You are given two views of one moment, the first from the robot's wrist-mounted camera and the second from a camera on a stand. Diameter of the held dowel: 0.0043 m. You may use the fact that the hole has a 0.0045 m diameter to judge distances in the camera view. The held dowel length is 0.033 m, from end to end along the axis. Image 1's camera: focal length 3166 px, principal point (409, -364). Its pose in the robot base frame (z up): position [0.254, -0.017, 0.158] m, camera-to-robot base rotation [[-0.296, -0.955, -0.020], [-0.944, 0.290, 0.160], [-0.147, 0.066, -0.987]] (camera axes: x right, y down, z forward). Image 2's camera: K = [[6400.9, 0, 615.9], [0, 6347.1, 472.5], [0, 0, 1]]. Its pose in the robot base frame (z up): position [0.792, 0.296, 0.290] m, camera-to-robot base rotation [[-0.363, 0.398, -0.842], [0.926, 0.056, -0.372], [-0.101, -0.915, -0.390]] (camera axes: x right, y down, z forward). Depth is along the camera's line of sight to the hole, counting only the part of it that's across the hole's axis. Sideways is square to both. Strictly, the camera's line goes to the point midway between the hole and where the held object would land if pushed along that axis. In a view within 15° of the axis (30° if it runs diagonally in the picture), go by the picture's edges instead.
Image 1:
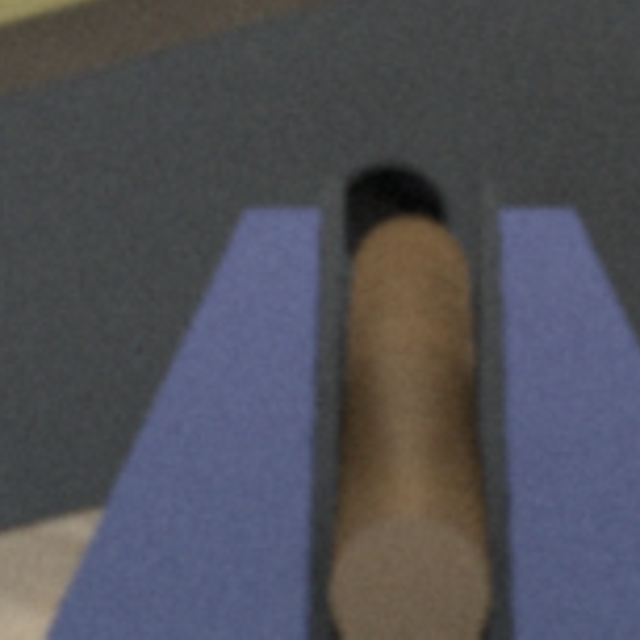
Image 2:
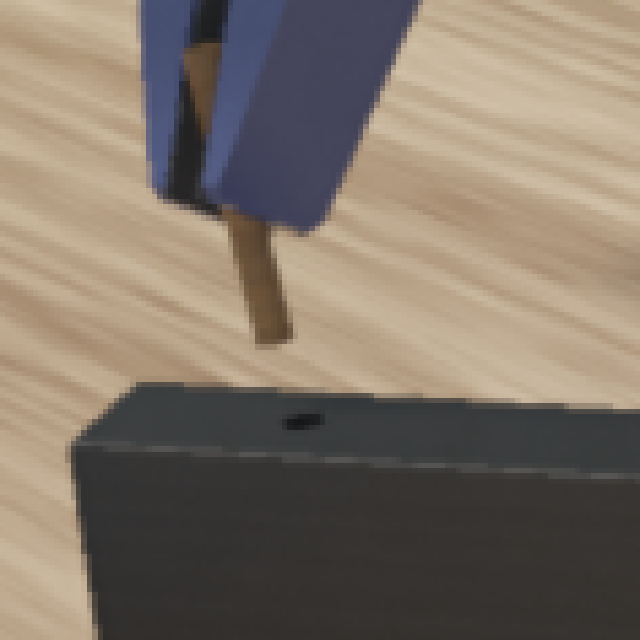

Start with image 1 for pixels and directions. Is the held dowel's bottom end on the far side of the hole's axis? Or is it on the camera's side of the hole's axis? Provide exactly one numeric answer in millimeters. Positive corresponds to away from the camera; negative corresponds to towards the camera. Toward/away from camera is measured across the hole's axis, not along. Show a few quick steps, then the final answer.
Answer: Image 1: tip at (409, 274), hole at (389, 224)
Image 2: tip at (275, 341), hole at (303, 420)
Let g be the gap along the axis, d the offset away from image 1's camera, and s the offset to the right in image 1
s ≈ 1.7 mm
In image 1 it looks 1.2 mm out along the axis: 0.29 g + 0.96 d - 0.02 s = 1.2
In image 2 it looks 8.8 mm out along the axis: 0.93 g + 0.1 d + 0.36 s = 8.8
Solving: g = 9.0 mm, d = -1.4 mm
Answer: -1.4
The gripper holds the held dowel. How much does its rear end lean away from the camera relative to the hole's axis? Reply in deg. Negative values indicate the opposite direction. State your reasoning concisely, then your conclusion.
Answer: Tip at (409, 274)
30 mm back along its center line: (409, 555)
If it were straight, that would be at (252, 559)
The difference has a component of 81.2 px towards the camera
At about 34.27 px/mm, that's 81.2 / 34.27 = 2.4 mm
Its rear end leans asin(2.4 / 30) = 5° that way, so its tip points away from the camera
Answer: -5
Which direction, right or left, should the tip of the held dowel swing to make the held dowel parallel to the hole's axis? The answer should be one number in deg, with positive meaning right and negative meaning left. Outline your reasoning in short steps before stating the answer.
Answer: Tip at (409, 274)
30 mm back along its center line: (409, 555)
If it were straight, that would be at (252, 559)
The difference has a component of 134.1 px right
At about 36.09 px/mm, that's 134.1 / 36.09 = 3.7 mm
Its rear end leans asin(3.7 / 30) = 7° that way, so its tip points left
Answer: 7
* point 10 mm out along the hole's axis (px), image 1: (347, 291)
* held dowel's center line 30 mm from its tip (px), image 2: (208, 74)
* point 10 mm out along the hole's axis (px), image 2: (292, 333)
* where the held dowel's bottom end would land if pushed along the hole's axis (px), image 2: (286, 418)
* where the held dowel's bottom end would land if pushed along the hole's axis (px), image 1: (442, 215)
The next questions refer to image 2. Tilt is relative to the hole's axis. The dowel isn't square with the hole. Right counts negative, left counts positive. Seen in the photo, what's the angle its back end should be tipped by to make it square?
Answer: -6°
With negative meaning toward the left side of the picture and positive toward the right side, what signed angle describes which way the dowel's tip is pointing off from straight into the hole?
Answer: +6°
